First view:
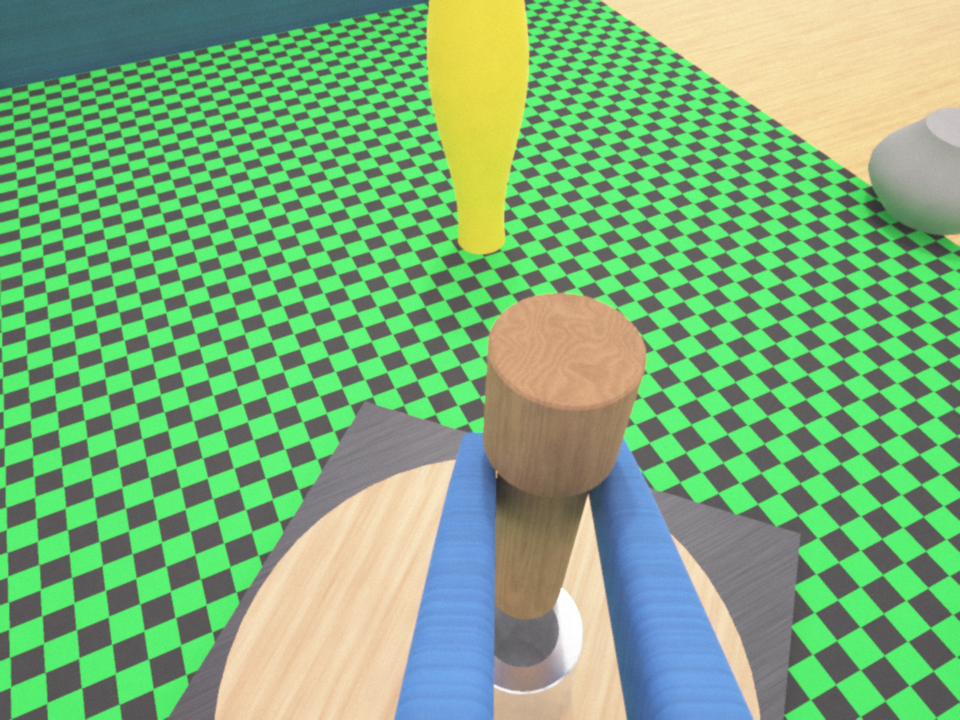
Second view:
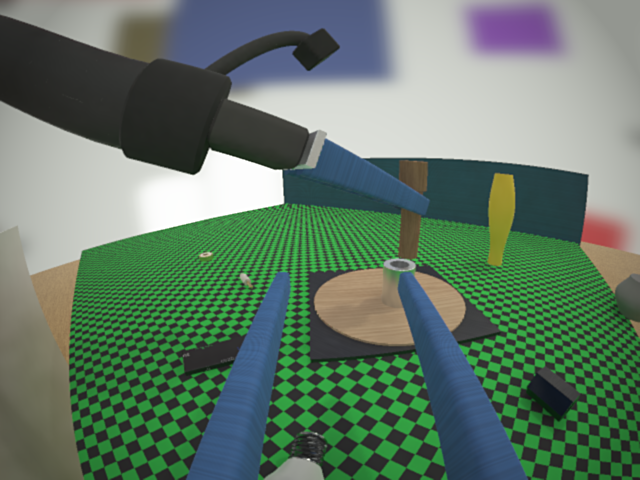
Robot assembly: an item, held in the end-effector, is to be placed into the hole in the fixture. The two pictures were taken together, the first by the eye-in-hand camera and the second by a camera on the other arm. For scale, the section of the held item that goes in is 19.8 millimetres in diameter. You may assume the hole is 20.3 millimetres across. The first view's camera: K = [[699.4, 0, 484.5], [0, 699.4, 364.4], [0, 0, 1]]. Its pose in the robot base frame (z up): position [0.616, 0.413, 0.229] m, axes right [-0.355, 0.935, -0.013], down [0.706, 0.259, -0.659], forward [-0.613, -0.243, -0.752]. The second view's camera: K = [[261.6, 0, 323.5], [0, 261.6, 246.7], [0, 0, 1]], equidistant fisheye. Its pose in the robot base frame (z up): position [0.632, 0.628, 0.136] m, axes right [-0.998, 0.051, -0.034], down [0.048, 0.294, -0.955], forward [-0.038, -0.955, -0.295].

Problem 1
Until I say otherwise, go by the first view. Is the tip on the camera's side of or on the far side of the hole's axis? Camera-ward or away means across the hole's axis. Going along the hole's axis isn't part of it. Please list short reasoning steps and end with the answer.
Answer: The first view: tip at (524, 582), hole at (521, 627)
The second view: tip at (407, 255), hole at (399, 264)
Let g be the gap along the axis, d the offset away from the first view's camera, and s the offset to the right in the first view
s ≈ 0.0 mm
In the first view it looks 11.4 mm out along the axis: 0.35 g + 0.94 d = 11.4
In the second view it looks 9.0 mm out along the axis: 0.94 g + 0.2 d - 0.29 s = 9.0
Solving: g = 7.6 mm, d = 9.3 mm
Answer: Far side
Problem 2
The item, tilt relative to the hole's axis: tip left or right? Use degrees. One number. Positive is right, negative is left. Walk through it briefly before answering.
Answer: Tip at (524, 582)
50 mm back along its center line: (542, 483)
If it were straight, that would be at (531, 483)
The difference has a component of 11.1 px right
At about 4.7 px/mm, that's 11.1 / 4.7 = 2.4 mm
Its top leans asin(2.4 / 50) = 3° that way, so its tip points left
Answer: -3
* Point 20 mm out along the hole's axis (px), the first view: (523, 597)
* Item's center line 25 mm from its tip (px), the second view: (409, 231)
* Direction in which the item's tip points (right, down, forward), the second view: [0.02, 0.94, 0.34]
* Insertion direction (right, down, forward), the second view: [0.03, 0.95, 0.30]
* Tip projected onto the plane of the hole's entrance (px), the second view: (407, 262)
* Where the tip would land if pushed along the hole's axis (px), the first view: (523, 594)
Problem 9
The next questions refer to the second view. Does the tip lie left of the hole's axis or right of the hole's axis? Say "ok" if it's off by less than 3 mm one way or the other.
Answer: Right
